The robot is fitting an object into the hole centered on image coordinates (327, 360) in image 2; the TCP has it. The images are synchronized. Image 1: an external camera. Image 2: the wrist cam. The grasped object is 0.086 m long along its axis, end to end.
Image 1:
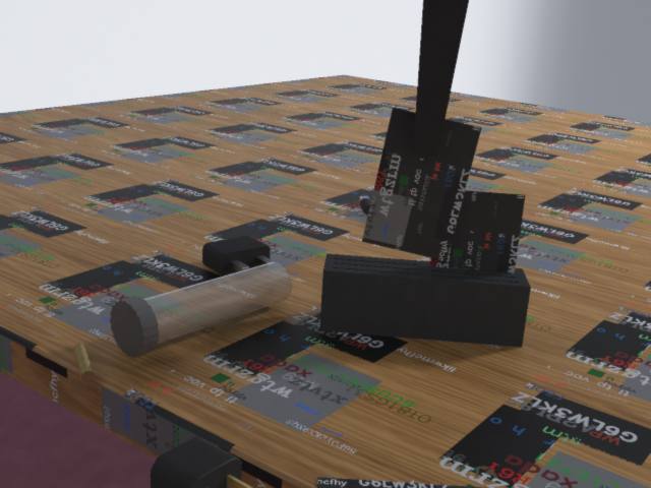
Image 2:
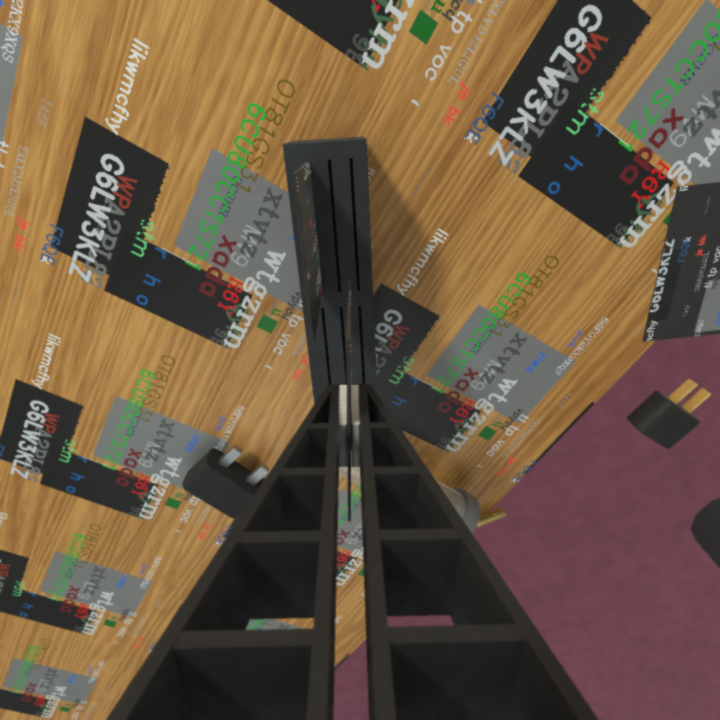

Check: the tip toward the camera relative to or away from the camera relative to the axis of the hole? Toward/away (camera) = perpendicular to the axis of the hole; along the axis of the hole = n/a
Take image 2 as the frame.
Toward
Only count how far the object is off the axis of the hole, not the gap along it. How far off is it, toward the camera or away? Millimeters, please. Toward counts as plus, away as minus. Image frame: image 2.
+17.6 mm
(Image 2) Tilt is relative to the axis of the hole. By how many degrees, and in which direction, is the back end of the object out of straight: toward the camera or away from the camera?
8°, toward the camera
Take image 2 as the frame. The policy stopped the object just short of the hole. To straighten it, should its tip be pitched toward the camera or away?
Its tip should be pitched toward the camera.
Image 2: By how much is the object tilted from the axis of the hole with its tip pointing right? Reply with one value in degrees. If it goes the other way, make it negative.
1
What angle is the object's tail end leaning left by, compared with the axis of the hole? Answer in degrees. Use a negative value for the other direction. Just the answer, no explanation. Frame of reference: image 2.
1
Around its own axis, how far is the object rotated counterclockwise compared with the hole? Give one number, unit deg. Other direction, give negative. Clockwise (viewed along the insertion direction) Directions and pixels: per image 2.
-3
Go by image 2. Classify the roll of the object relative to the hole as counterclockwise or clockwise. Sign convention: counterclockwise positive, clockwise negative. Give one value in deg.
-3
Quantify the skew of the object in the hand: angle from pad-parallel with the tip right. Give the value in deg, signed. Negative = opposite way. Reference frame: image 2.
0
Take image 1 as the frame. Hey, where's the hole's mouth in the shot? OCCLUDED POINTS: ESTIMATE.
[376, 261]
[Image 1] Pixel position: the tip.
[403, 251]
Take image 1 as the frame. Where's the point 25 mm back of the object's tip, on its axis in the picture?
[413, 213]
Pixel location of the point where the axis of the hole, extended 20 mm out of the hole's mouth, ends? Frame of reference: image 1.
[378, 232]
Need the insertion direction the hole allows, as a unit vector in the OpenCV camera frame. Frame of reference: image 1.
[-0.06, 0.94, 0.32]
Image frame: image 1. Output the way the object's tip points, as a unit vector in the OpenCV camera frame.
[-0.20, 0.93, 0.32]
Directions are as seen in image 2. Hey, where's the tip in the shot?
[350, 339]
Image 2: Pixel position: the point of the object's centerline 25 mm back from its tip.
[349, 358]
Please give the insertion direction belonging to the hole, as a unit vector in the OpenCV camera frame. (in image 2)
[-0.03, -0.47, 0.88]
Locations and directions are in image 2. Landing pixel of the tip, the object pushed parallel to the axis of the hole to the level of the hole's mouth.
[349, 328]
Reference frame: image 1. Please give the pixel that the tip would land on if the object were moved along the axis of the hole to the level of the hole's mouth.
[402, 270]
